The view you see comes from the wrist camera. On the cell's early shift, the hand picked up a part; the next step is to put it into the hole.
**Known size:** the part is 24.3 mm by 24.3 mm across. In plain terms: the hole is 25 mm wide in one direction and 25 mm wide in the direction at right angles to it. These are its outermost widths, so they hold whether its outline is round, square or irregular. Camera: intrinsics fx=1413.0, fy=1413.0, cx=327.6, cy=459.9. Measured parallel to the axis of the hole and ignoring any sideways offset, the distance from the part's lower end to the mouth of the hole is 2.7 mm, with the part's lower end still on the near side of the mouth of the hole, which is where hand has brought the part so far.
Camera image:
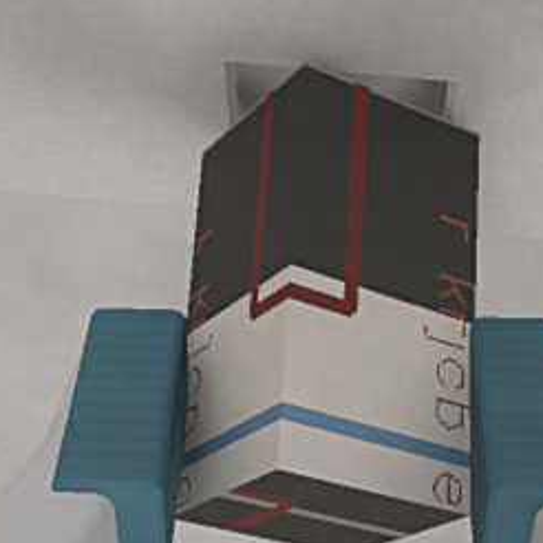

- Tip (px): (337, 143)
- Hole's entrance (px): (338, 134)
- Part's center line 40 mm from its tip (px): (319, 455)
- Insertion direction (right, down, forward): [0.09, -0.95, 0.31]
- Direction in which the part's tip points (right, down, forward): [0.05, -0.95, 0.31]
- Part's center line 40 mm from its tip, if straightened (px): (306, 454)
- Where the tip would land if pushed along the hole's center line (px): (339, 123)
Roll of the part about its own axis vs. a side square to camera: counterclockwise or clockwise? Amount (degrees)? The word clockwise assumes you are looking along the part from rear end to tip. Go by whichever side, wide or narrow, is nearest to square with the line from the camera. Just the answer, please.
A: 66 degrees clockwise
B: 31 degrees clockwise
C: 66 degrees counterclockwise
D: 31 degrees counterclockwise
B
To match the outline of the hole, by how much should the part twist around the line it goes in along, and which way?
Anticlockwise, 32°.
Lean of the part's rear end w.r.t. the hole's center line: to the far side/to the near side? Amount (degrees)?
0 degrees
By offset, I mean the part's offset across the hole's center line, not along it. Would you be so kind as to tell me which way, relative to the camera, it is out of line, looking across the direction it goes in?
Toward the camera
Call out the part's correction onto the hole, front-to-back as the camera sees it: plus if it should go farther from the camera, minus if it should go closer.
+3 mm
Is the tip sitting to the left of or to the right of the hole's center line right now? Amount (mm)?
0 mm
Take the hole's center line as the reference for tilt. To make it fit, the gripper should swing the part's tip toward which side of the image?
Right
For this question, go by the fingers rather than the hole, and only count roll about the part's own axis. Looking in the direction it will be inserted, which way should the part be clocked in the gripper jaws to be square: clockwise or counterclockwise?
Counterclockwise
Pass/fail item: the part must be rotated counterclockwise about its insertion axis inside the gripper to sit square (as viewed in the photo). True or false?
True
